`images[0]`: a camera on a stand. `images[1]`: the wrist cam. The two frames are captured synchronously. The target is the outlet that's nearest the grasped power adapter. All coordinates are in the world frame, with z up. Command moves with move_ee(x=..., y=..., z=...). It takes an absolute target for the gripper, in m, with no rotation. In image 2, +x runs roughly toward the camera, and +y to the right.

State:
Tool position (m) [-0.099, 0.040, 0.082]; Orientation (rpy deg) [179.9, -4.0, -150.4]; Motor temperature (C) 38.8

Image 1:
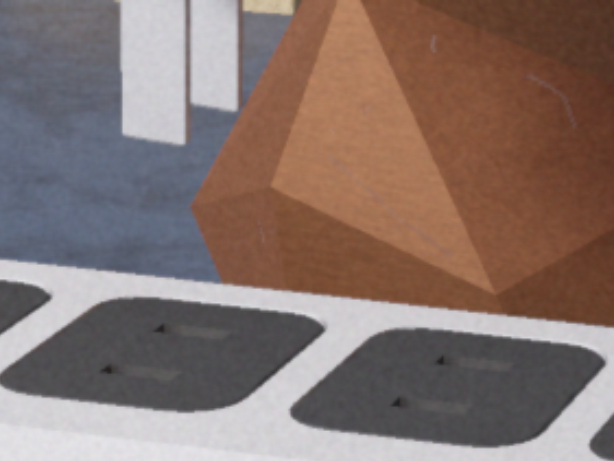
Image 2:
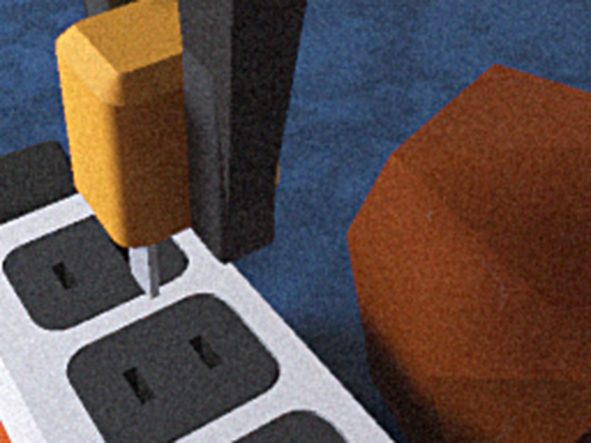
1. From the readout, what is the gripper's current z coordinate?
0.082 m
